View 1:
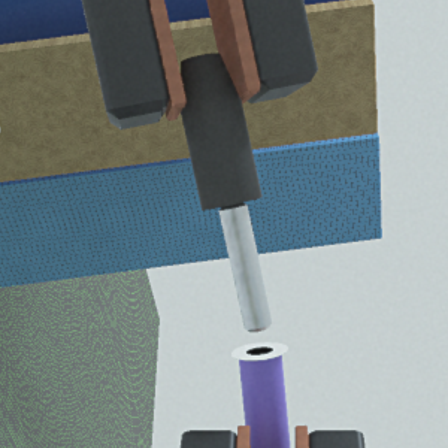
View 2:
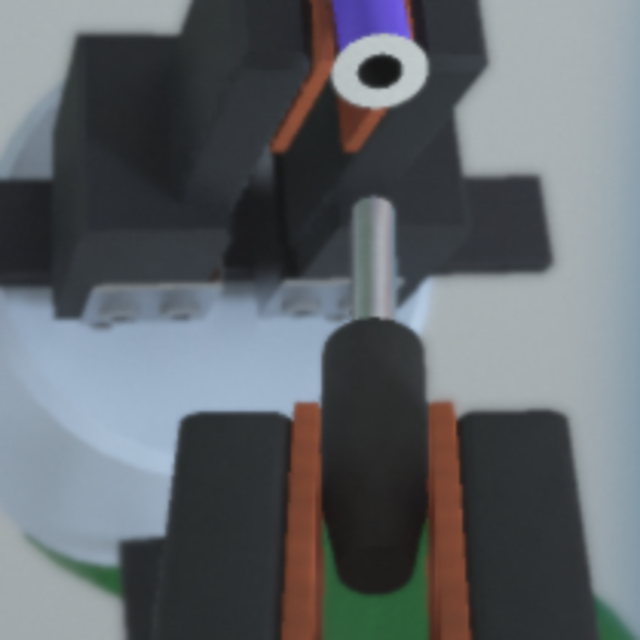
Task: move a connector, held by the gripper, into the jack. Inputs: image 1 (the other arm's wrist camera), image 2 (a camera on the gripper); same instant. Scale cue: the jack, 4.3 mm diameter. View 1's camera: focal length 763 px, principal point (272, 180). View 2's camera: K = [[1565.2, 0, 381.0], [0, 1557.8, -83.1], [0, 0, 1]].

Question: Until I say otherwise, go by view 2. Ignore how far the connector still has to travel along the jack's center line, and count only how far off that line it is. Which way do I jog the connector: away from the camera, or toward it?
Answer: toward

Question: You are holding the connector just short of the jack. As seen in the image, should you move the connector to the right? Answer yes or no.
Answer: Yes

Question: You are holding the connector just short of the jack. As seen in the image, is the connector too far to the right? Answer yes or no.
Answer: No

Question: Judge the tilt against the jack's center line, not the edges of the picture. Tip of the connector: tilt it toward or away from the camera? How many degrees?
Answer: Toward, 5°

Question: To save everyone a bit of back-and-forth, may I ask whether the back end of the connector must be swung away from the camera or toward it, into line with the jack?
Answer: Away

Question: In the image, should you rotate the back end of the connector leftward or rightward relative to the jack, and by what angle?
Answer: Rightward, 6°
